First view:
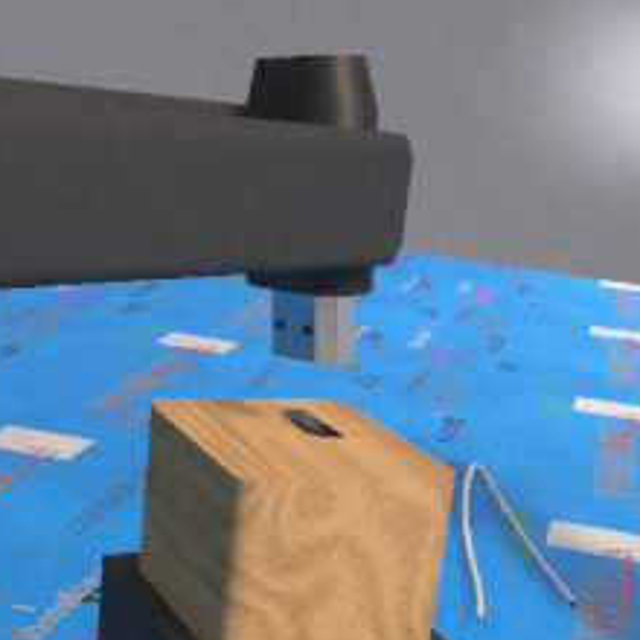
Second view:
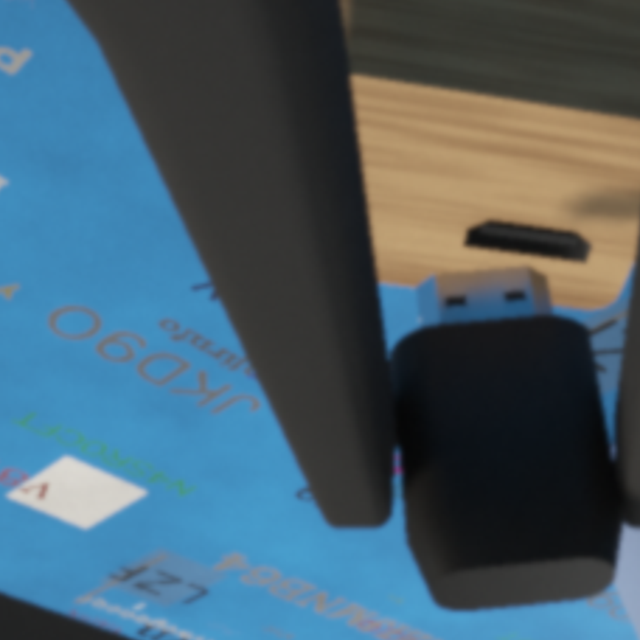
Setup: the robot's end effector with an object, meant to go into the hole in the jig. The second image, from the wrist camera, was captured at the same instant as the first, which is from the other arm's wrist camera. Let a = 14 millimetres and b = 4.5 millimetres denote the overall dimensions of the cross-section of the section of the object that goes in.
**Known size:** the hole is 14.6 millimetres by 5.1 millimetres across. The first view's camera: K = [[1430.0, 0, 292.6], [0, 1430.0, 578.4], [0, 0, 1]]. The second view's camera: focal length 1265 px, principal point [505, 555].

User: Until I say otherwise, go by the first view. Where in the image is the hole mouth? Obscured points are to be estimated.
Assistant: [308, 422]
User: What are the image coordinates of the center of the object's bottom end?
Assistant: [307, 358]
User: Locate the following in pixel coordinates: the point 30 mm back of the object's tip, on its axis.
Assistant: [309, 118]
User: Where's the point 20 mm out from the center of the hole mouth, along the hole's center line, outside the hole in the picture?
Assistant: [325, 278]
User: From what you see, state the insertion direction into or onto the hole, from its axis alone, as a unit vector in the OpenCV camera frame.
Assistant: [-0.11, 0.93, 0.36]
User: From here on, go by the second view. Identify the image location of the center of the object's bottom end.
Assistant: [481, 282]
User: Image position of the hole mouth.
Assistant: [529, 240]
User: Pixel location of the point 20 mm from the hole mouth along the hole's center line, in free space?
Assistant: [531, 385]
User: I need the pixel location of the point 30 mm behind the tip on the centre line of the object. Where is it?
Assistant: [514, 521]
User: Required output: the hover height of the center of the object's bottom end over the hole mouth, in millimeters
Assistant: 11 mm
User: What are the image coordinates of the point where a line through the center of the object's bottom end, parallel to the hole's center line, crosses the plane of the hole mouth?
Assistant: [482, 207]
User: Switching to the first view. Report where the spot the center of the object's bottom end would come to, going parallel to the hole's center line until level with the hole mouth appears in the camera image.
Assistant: [298, 436]
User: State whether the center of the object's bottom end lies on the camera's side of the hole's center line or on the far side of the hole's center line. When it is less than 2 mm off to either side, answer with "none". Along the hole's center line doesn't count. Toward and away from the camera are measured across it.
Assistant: camera's side
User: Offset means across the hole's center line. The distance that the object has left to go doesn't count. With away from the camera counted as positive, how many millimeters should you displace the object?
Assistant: 7 mm
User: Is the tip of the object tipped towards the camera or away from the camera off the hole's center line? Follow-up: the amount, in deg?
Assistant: towards, 4°
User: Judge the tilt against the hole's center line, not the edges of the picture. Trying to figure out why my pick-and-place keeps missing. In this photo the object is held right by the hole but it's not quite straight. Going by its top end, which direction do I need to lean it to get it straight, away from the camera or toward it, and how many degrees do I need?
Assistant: Toward the camera, 4°
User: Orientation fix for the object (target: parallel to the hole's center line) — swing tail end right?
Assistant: yes
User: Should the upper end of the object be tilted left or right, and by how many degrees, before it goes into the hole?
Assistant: Right, 6 degrees
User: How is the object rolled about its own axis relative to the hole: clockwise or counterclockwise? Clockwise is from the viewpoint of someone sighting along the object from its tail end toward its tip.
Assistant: counterclockwise
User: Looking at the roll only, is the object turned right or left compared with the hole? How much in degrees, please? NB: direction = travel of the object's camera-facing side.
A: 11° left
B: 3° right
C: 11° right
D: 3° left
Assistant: C
